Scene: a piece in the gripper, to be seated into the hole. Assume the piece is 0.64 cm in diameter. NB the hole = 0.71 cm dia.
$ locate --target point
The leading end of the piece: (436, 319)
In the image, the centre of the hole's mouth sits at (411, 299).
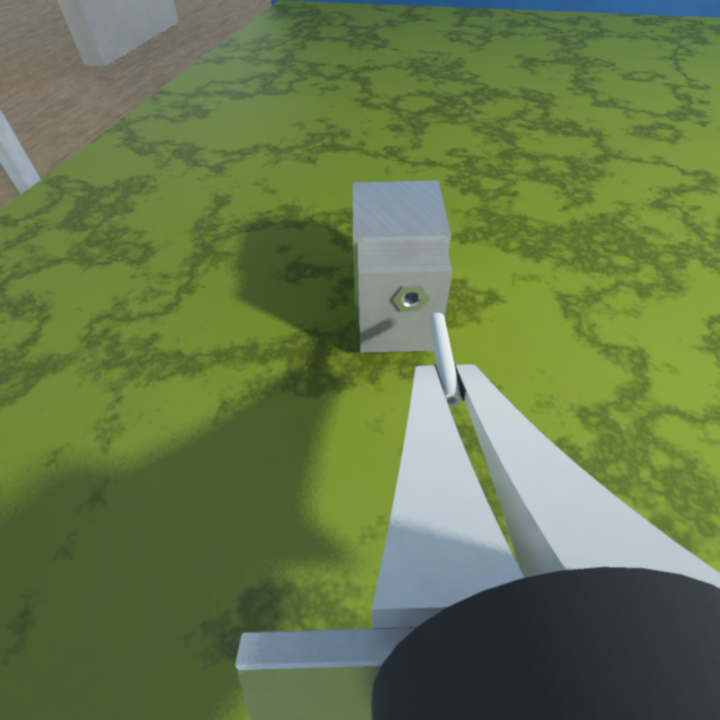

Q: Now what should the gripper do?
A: Swing the piece's rear end 9° away from the viewer, pivoting on its tip. Move the piece 10 mm to the left and 2 mm toward the viewer. Then guide it straight in.
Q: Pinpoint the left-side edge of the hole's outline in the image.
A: (403, 300)
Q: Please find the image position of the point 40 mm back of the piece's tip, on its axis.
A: (448, 384)
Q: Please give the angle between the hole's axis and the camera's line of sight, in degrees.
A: 43°
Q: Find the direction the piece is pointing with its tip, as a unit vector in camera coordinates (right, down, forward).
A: [0.01, -0.66, 0.75]
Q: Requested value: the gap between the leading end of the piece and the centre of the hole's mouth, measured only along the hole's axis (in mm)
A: 12 mm
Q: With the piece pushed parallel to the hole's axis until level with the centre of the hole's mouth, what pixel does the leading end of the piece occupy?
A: (433, 299)
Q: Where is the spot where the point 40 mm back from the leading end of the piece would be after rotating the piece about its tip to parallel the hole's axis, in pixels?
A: (449, 395)
